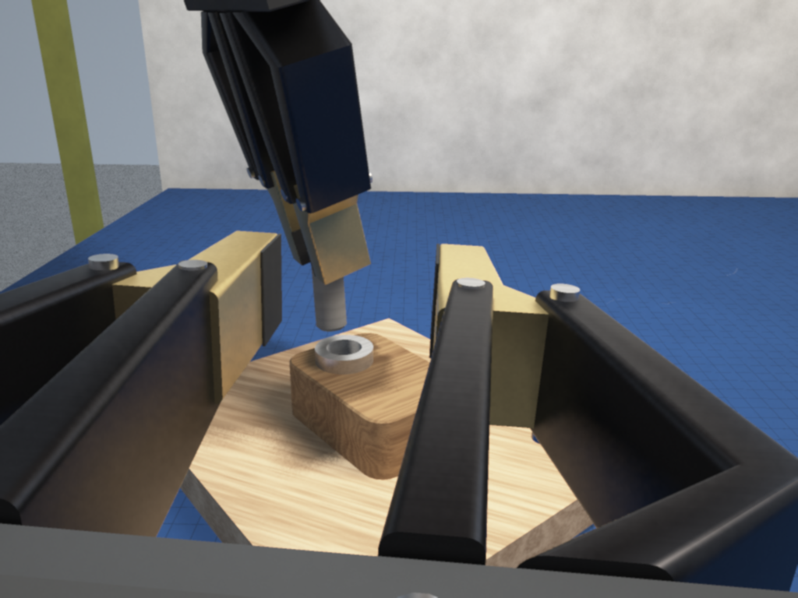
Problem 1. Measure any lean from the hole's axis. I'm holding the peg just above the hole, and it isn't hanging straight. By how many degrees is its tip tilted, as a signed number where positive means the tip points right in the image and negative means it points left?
2°

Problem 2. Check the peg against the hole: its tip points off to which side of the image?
Right

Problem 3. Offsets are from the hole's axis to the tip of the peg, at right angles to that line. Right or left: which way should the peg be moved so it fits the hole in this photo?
right

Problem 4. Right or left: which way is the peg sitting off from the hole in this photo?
left

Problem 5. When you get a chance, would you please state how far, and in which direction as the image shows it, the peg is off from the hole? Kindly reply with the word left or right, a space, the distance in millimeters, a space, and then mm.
left 4.8 mm

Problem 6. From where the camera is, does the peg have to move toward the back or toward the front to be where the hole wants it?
front

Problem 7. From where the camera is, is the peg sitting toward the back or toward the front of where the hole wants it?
back

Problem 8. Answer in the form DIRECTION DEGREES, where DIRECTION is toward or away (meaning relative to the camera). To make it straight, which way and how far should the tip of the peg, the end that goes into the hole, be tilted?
away 6
